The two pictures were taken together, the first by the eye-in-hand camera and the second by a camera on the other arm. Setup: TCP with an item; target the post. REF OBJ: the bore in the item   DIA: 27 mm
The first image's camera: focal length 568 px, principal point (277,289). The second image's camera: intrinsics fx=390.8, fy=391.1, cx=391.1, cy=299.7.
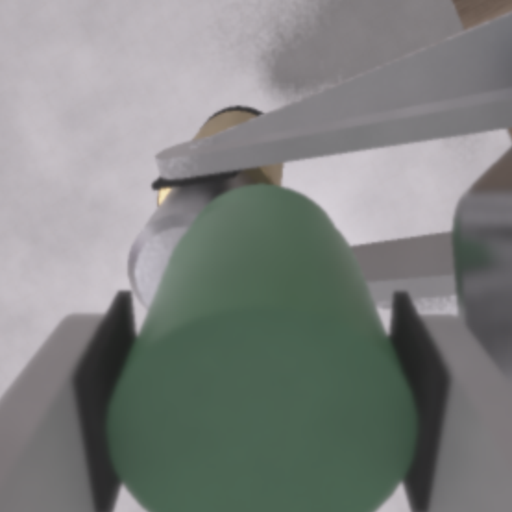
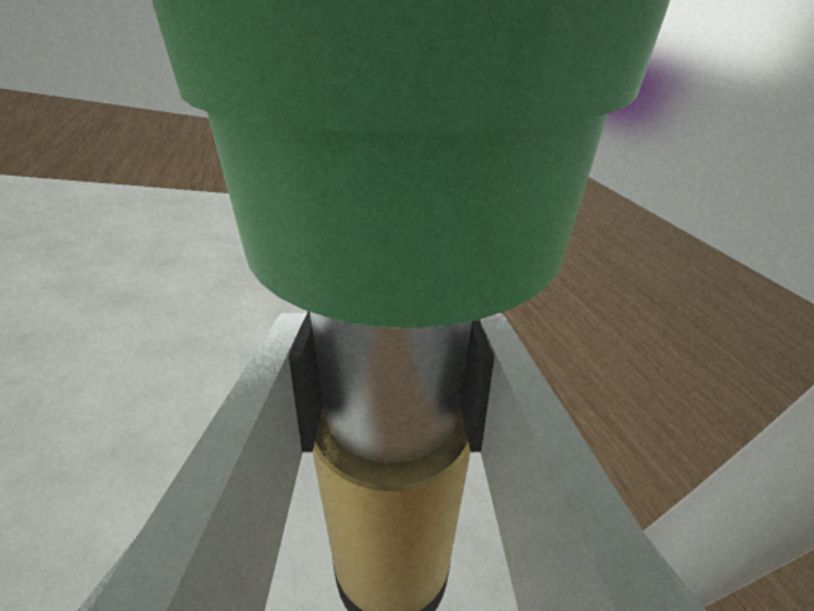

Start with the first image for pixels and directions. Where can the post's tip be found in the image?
(190,279)

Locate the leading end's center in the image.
(263,262)

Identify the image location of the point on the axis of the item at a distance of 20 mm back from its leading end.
(263,313)

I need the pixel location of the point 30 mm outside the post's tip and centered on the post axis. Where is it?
(155,368)

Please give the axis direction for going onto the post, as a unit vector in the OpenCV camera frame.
[0.03, -0.44, 0.90]

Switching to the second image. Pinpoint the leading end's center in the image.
(402,230)

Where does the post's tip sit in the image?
(391,189)

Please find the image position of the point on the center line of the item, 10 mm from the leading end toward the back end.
(404,120)

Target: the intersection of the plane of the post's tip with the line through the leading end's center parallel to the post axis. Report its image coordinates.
(402,238)

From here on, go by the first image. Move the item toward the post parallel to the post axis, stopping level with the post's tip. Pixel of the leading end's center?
(263,260)

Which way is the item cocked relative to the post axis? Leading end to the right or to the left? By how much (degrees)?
3° left

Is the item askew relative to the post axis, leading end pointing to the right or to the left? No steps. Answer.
left

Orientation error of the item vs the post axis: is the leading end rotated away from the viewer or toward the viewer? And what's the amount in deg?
1° away

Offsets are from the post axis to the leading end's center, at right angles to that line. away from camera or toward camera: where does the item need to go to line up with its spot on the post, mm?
away from camera, 7.7 mm

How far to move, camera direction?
7.7 mm away from the camera.

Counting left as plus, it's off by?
-12.3 mm

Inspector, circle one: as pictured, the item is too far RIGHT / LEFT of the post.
Right
